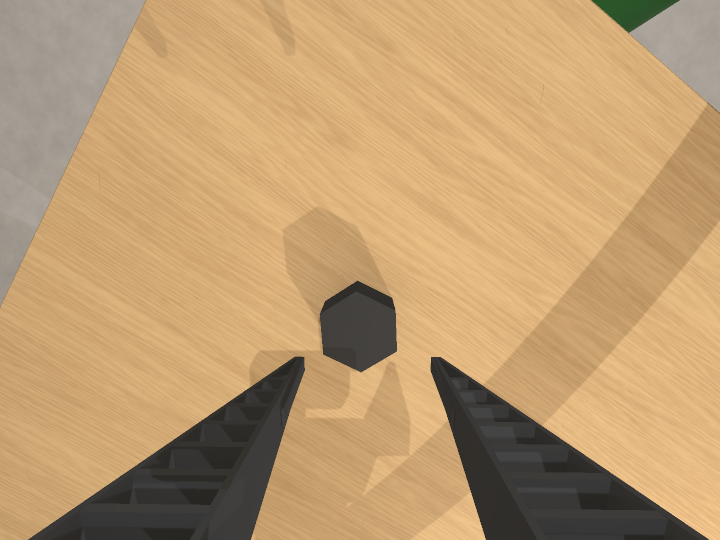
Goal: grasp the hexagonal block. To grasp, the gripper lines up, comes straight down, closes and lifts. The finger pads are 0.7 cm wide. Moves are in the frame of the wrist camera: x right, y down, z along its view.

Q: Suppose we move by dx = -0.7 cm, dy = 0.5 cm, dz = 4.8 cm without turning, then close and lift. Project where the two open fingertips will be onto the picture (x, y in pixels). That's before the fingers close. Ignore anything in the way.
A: (306, 347) and (400, 348)

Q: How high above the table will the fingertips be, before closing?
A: 2.9 cm

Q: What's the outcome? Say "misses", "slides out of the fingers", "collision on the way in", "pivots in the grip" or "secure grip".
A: misses

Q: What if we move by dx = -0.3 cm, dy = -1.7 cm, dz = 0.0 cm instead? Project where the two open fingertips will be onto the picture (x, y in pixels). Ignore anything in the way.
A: (297, 324) and (422, 324)

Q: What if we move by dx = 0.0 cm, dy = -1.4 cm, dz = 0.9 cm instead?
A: (308, 329) and (426, 329)

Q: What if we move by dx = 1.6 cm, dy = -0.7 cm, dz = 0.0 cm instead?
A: (340, 348) and (467, 348)

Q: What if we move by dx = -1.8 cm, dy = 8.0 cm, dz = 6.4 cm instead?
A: (294, 458) and (381, 459)

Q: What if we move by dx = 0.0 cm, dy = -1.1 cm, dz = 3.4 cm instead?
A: (315, 325) and (416, 325)

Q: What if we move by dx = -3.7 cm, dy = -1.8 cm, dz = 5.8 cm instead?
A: (260, 307) and (350, 307)

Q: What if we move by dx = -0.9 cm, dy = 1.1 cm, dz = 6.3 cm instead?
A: (307, 351) and (395, 351)

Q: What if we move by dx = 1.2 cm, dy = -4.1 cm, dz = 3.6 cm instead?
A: (337, 271) and (438, 271)
